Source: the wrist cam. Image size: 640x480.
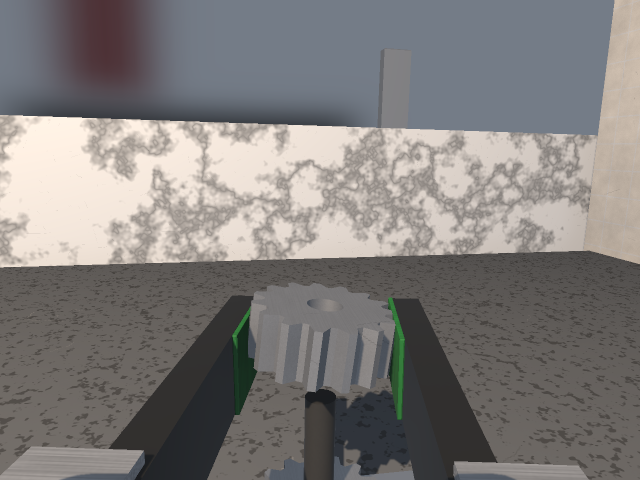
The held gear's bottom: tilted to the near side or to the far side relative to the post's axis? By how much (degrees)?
far side, 1°

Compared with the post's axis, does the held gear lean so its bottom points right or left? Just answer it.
left

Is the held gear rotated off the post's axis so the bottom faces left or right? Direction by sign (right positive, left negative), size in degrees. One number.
-6

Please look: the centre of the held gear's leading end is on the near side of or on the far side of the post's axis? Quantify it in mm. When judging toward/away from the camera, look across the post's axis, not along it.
0.0 mm
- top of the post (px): (320, 396)
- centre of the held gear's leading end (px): (318, 356)
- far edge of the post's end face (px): (320, 388)
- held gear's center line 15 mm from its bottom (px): (324, 312)
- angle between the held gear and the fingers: 90°

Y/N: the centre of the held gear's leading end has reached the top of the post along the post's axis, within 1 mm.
no
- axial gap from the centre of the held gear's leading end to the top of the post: 14.0 mm
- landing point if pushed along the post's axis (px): (317, 396)
